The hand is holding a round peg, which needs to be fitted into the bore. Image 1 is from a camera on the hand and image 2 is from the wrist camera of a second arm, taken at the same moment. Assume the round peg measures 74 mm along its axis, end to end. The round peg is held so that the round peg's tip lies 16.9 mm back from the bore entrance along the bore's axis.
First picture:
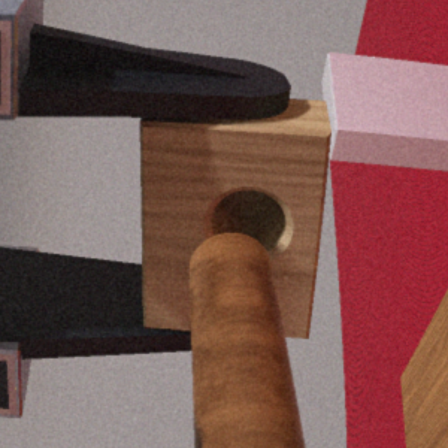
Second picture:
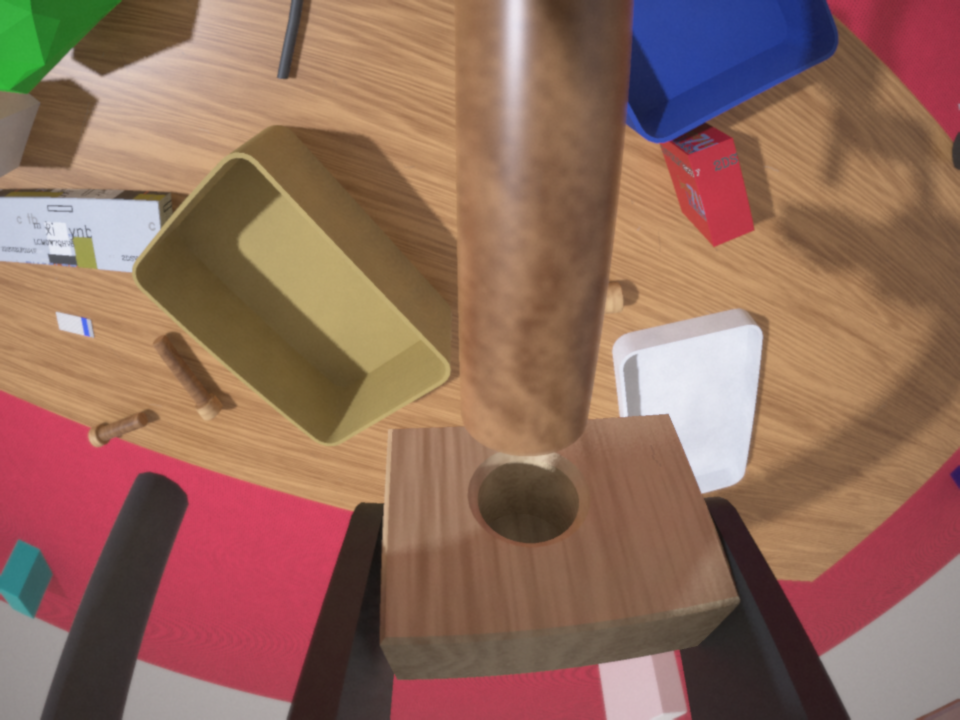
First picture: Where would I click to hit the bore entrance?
(248, 227)
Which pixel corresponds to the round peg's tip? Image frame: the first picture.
(229, 265)
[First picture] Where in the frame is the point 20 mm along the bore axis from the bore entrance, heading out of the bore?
(243, 289)
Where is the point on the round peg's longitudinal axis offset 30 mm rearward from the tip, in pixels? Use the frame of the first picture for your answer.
(243, 390)
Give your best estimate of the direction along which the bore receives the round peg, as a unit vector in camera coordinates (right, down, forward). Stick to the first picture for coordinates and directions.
[0.13, -0.52, 0.85]
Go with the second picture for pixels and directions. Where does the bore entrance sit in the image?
(529, 493)
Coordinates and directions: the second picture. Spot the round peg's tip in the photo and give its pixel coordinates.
(523, 419)
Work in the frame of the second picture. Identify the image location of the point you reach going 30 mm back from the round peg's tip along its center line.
(541, 106)
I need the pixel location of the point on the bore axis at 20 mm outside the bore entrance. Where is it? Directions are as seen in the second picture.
(545, 379)
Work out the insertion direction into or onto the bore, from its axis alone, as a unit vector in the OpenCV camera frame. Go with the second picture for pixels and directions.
[-0.01, 0.76, 0.65]
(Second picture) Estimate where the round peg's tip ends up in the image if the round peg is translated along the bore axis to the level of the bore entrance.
(514, 510)
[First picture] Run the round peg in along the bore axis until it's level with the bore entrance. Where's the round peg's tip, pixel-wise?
(235, 215)
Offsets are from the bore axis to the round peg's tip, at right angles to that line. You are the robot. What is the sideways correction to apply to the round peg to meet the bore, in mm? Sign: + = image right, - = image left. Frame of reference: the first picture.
+2.5 mm
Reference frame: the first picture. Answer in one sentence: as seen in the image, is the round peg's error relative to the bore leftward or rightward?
Its error is leftward.
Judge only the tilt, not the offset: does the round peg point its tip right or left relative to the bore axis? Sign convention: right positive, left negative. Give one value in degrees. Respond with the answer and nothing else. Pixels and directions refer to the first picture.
-7
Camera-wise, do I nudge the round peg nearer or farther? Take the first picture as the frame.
farther
